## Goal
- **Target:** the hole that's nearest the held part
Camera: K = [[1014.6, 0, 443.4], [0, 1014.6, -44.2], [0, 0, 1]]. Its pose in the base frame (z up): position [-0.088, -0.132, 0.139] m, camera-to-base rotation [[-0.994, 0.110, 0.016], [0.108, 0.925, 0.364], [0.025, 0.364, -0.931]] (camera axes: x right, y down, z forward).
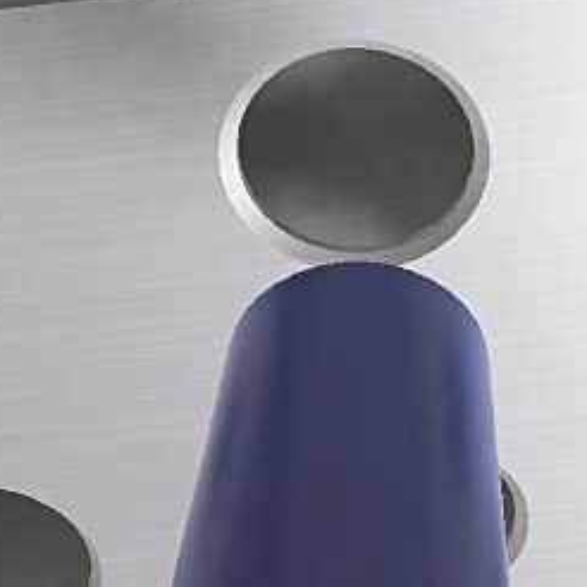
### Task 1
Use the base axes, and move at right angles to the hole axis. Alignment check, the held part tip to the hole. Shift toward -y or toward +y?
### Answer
-y
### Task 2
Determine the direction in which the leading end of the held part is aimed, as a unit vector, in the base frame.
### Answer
[0.00, 0.00, -1.00]
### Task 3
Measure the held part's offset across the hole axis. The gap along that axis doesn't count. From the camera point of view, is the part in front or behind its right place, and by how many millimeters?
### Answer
Behind, 2.2 mm
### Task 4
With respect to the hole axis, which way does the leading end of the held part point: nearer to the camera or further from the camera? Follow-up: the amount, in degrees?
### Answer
0.2 deg nearer
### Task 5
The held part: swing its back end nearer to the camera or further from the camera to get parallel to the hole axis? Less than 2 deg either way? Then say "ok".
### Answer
ok
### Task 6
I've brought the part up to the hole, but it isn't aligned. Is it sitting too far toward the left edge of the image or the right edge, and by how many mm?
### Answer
The right edge, 2.3 mm
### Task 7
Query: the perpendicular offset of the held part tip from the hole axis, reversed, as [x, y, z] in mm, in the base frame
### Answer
[1.8, -2.7, 0.0]
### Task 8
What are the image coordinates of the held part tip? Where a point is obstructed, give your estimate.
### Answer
(358, 368)
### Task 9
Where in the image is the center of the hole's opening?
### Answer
(355, 160)
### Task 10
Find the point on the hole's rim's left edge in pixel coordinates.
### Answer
(234, 152)
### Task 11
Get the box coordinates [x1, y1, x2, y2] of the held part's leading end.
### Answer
[227, 261, 489, 466]
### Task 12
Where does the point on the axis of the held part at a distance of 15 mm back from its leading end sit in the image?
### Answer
(348, 505)
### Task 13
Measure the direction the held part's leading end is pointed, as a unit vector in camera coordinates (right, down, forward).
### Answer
[-0.02, -0.37, 0.93]
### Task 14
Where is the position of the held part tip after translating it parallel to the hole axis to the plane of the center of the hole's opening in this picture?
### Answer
(372, 177)
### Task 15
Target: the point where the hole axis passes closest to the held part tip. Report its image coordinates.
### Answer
(335, 348)
